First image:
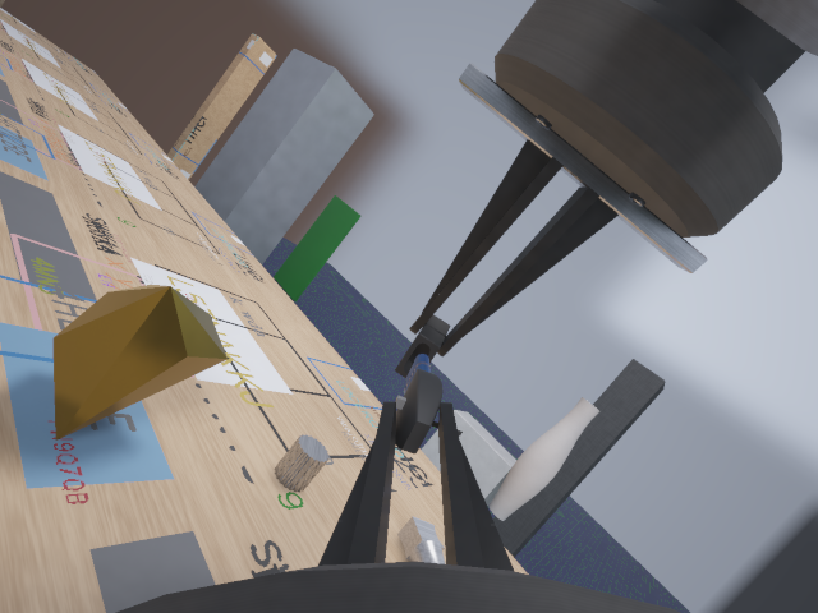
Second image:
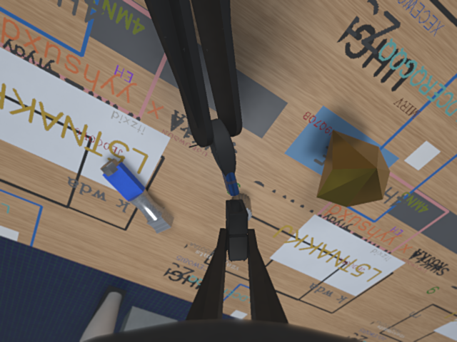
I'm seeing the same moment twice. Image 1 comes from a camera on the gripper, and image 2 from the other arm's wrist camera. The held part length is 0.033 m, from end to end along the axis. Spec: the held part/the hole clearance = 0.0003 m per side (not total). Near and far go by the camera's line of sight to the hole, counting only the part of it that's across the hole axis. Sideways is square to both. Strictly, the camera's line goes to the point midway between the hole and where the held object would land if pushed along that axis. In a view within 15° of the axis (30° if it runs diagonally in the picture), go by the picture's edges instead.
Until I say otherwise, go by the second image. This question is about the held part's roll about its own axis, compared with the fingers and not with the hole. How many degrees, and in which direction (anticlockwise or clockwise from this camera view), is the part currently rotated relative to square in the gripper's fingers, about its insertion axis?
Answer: 23°, clockwise
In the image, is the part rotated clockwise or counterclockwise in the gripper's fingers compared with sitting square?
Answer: clockwise
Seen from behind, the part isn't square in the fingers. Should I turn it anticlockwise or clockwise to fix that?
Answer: anticlockwise
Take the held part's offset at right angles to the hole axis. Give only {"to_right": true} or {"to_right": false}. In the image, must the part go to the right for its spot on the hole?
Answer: {"to_right": true}
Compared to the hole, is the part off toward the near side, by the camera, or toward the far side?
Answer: Toward the near side, 1.1 mm.
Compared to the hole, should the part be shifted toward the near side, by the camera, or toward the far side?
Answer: Toward the far side, 1.1 mm.
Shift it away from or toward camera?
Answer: Away
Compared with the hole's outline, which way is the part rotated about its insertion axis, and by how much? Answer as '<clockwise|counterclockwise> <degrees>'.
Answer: counterclockwise 7
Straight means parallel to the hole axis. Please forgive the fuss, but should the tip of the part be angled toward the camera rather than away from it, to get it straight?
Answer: Yes
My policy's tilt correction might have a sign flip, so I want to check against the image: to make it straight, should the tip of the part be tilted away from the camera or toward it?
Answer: The tip should be tilted toward the camera.
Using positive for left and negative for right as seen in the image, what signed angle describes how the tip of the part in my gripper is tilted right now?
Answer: -14°
